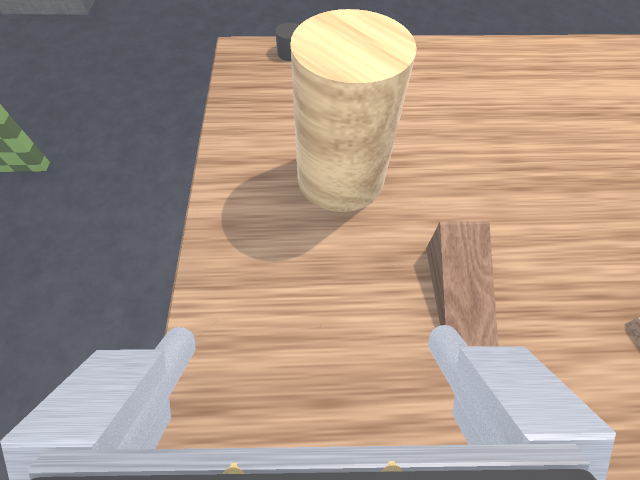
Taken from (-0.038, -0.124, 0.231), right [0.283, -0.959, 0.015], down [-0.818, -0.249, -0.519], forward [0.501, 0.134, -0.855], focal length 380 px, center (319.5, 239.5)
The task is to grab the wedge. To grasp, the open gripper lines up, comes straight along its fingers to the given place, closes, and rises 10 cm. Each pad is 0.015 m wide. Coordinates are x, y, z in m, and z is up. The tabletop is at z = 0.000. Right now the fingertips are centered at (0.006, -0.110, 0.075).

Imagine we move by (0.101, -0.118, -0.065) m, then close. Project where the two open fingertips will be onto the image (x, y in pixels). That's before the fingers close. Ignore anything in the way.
(458, 275) and (603, 274)

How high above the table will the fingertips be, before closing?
0.010 m

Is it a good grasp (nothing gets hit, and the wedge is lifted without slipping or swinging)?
No.
